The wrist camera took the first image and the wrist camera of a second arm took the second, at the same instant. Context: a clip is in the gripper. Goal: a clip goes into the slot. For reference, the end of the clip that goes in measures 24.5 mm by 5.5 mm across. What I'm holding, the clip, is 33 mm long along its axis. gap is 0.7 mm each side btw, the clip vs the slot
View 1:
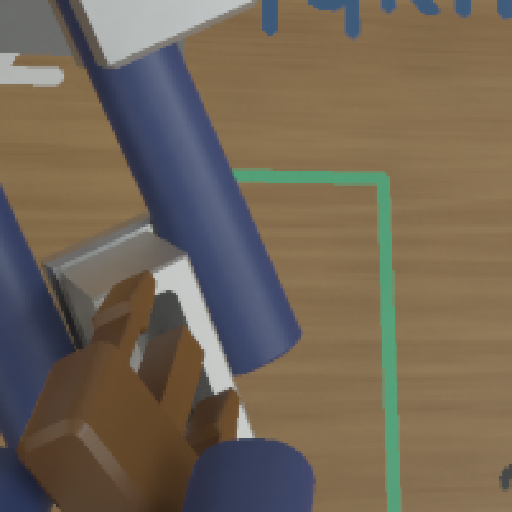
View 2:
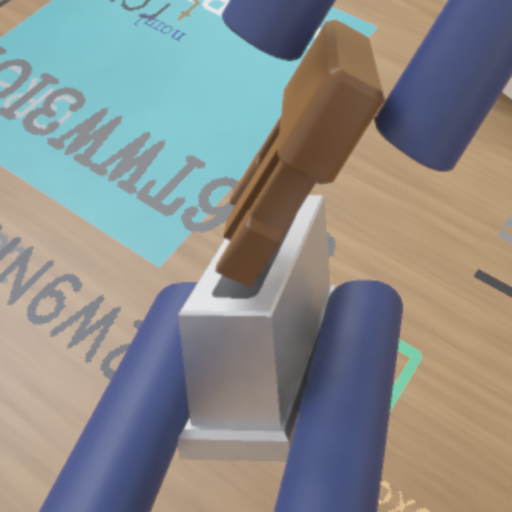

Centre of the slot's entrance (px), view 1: [183, 388]
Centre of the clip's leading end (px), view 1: [177, 344]
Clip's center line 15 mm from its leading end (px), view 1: [153, 423]
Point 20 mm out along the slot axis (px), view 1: [235, 433]
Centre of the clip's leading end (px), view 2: [240, 238]
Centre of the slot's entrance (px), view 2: [259, 246]
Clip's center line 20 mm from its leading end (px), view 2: [311, 123]
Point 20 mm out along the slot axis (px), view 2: [250, 129]
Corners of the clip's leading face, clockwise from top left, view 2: [230, 196], [261, 210], [251, 288], [214, 272]
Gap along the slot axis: 6.5 mm
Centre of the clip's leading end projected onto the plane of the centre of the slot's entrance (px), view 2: [243, 277]
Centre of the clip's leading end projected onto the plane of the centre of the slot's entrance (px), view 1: [162, 332]
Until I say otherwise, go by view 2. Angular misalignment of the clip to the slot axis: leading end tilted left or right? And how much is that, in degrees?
34.0° left
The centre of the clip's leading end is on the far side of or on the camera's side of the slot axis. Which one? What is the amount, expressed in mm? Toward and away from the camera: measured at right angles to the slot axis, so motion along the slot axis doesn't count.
7.6 mm to the camera's side
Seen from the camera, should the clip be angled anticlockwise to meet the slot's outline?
No
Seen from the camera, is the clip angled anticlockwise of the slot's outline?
Yes
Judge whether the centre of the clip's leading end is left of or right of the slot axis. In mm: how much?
2.8 mm left
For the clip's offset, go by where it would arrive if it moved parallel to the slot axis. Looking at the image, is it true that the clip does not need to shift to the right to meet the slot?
No
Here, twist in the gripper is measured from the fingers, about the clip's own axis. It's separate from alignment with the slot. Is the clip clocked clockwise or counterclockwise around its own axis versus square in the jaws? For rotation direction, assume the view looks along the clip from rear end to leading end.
Counterclockwise
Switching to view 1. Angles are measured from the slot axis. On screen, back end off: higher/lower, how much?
Lower, 20.3°
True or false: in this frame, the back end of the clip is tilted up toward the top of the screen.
False
